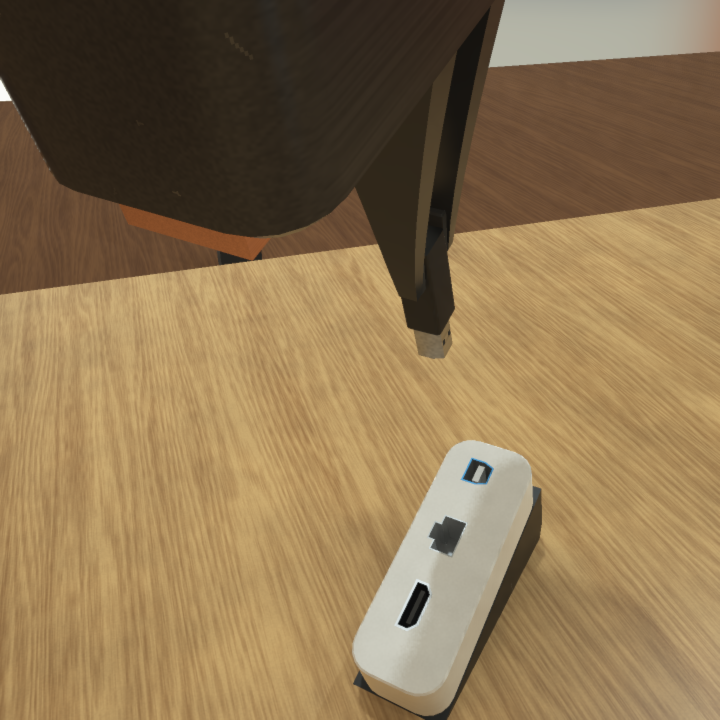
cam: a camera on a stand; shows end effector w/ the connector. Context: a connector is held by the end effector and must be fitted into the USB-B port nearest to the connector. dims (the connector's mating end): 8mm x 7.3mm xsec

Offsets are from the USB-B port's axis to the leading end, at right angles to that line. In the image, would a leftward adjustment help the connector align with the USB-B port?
No
